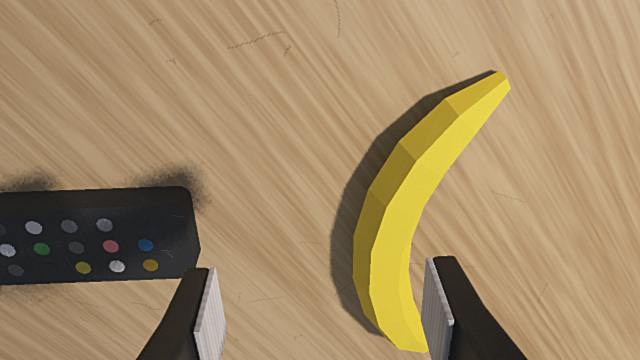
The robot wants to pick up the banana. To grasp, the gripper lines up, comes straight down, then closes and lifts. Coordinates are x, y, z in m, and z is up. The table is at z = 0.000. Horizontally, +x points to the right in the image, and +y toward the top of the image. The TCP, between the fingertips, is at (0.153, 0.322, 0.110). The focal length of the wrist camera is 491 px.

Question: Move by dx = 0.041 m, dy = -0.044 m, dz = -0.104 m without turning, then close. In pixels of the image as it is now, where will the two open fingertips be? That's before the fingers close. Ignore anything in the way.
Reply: (347, 214) and (453, 210)

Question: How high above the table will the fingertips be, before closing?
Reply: 0.006 m

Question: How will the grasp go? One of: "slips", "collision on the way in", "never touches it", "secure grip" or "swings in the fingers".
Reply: secure grip

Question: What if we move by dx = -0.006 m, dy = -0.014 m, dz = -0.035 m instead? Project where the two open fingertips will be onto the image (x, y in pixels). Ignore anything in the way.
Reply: (222, 256) and (376, 249)

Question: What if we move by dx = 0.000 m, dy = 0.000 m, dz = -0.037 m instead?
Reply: (238, 217) and (398, 210)

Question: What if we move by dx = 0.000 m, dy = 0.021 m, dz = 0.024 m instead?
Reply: (192, 303) and (460, 290)

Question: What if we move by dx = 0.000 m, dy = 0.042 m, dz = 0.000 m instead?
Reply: (202, 151) and (443, 140)

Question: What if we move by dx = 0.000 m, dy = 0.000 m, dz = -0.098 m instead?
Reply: (255, 137) and (374, 132)

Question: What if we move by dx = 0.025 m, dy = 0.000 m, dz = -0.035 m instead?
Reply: (316, 219) and (477, 211)

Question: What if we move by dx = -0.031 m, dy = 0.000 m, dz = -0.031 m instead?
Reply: (135, 229) and (301, 221)
